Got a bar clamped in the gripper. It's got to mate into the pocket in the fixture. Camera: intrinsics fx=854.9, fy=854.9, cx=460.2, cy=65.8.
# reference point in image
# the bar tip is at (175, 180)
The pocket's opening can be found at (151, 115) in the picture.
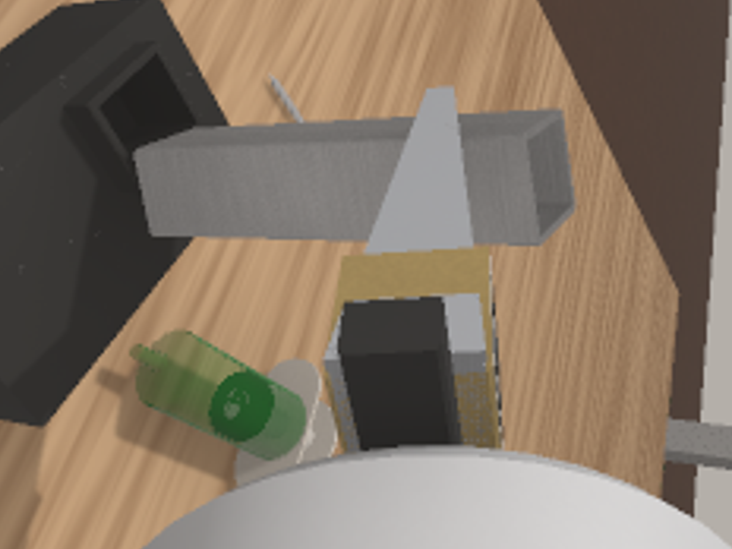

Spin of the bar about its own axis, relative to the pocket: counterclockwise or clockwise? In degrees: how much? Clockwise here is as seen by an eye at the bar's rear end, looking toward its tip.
24° clockwise
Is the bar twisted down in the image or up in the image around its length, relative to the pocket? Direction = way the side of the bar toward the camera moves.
Up
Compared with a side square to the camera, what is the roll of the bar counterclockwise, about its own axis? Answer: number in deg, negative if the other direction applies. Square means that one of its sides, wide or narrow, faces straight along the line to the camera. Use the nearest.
17
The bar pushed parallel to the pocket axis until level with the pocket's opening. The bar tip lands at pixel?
(165, 180)
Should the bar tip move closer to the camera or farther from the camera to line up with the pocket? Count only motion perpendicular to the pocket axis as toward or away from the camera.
Closer
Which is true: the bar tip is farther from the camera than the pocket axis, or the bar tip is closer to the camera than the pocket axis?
Farther
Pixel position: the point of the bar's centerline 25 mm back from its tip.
(260, 178)
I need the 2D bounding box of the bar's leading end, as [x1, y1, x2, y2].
[132, 126, 214, 238]
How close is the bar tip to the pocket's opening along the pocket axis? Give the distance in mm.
3 mm
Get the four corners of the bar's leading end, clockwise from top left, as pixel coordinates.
(132, 150), (198, 126), (214, 207), (151, 238)
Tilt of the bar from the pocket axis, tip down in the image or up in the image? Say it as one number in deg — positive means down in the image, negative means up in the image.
1
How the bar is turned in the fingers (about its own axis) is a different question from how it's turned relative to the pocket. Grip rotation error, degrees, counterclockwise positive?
-20°
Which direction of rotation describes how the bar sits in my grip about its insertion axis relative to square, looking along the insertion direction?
Clockwise
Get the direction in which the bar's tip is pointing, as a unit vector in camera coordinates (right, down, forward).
[-0.88, 0.07, 0.46]
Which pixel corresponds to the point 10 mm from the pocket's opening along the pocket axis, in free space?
(184, 114)
